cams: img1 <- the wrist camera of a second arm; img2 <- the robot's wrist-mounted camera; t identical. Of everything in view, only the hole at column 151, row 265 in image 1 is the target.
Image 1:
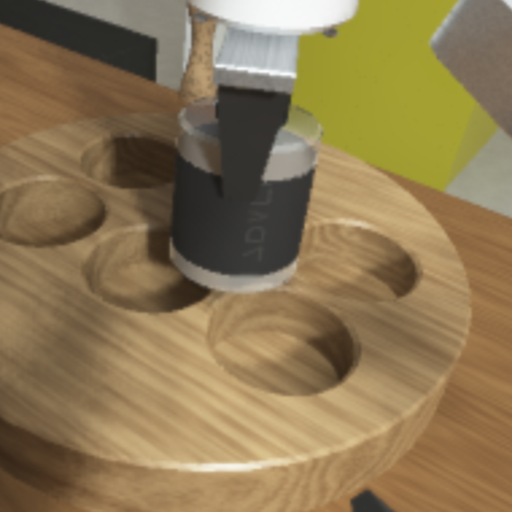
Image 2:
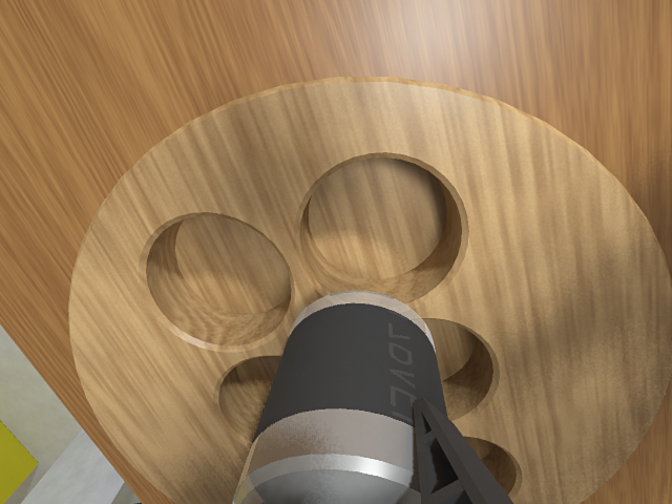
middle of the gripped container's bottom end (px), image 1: (232,257)
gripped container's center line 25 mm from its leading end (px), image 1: (238,209)
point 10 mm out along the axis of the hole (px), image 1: (152,247)
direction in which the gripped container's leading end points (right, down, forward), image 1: [-0.06, 0.84, 0.55]
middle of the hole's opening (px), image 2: (423,380)
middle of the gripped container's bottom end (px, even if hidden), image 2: (360,348)
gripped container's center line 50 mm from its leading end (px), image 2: (351,470)
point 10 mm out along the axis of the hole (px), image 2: (426,397)
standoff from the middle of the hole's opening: 9 mm
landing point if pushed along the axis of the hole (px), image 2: (360,334)
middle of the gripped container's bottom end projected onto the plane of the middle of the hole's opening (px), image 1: (230,272)
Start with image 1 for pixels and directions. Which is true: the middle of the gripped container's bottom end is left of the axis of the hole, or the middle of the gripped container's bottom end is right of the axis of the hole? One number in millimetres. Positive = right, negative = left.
+36
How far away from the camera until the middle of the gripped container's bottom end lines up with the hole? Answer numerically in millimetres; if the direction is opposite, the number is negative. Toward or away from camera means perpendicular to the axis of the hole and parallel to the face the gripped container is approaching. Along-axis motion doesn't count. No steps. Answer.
0
